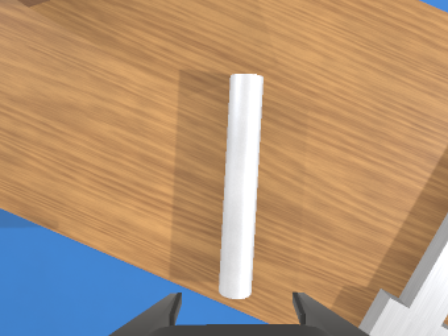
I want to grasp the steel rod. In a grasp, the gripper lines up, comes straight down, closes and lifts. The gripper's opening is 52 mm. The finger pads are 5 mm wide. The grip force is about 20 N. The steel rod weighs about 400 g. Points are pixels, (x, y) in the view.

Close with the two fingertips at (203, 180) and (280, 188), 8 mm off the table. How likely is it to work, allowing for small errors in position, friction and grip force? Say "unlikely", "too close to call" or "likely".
likely
